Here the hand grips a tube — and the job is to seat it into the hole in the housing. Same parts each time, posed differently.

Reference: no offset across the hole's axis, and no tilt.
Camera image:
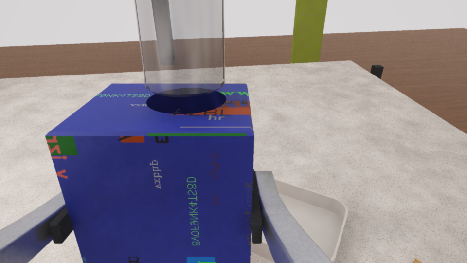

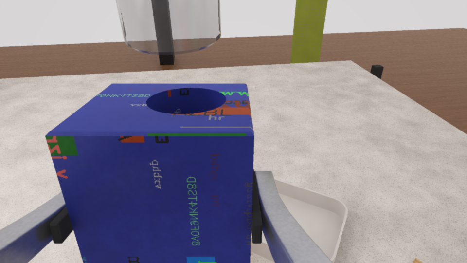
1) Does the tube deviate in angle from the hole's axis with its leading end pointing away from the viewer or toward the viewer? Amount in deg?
Away, 9°
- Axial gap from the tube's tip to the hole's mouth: 19.0 mm

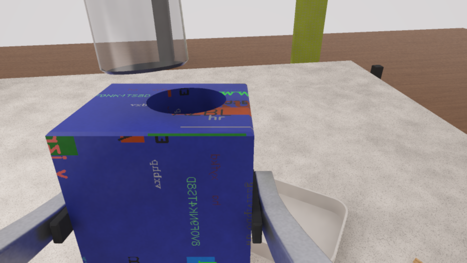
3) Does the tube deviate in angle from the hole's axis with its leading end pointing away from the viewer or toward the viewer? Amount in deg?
Toward, 5°
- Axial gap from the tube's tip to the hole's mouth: 11.0 mm

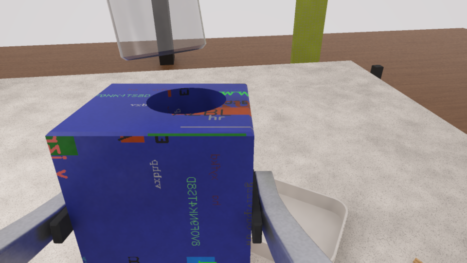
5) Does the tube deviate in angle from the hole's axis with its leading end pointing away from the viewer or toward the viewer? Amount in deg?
Toward, 9°
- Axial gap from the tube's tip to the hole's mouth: 14.0 mm

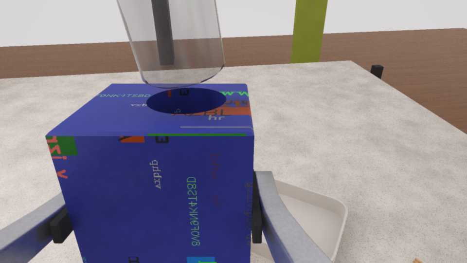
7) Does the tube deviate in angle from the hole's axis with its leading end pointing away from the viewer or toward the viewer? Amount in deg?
Away, 8°
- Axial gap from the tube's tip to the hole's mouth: 9.6 mm

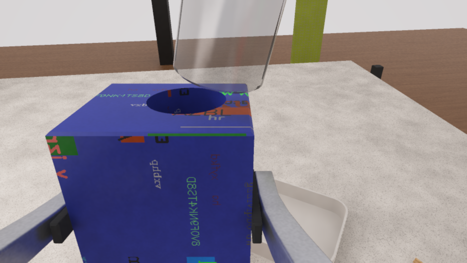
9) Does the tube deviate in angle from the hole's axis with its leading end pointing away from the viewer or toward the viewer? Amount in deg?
Away, 7°
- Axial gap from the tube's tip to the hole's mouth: 10.1 mm

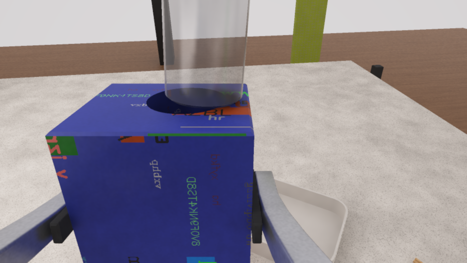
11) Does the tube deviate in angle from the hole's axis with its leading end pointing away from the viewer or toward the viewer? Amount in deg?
Away, 1°
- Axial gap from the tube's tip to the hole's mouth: 0.8 mm

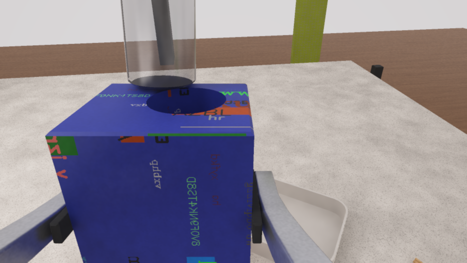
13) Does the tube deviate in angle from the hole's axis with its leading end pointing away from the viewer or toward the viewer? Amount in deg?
Toward, 2°
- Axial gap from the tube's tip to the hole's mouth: 0.8 mm
